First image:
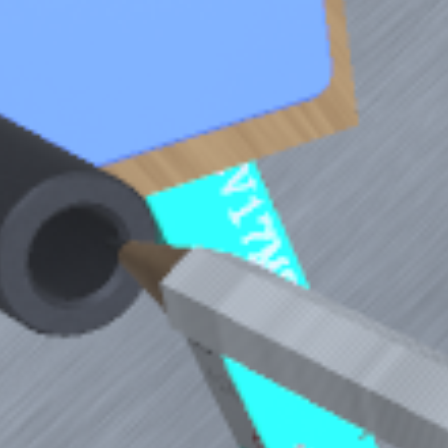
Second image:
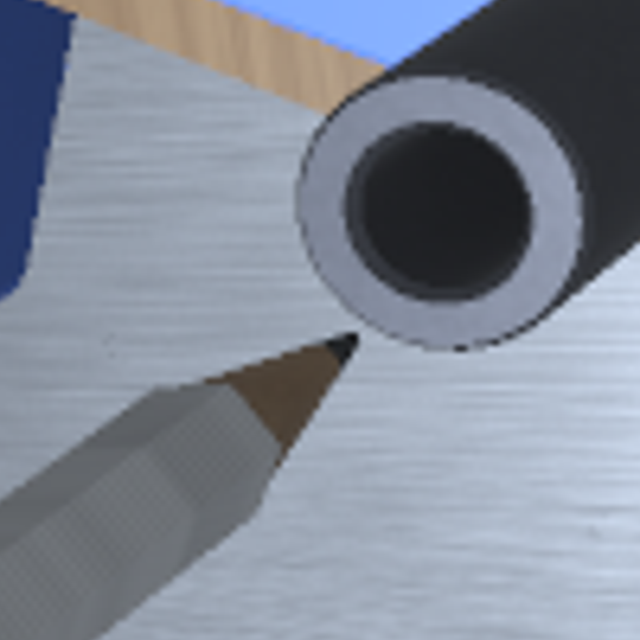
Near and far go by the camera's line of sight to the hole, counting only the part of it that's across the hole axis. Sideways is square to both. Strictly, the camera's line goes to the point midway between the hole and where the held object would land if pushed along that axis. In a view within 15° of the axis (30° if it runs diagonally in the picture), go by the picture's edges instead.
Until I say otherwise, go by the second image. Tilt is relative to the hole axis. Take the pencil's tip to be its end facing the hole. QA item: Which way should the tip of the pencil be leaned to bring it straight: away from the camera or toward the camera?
The tip should be leaned 2° away from the camera.
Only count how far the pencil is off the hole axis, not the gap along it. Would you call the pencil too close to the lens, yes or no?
No
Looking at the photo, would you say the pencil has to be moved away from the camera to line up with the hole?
No
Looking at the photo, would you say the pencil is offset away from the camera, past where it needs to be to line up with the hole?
Yes
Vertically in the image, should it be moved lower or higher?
Higher
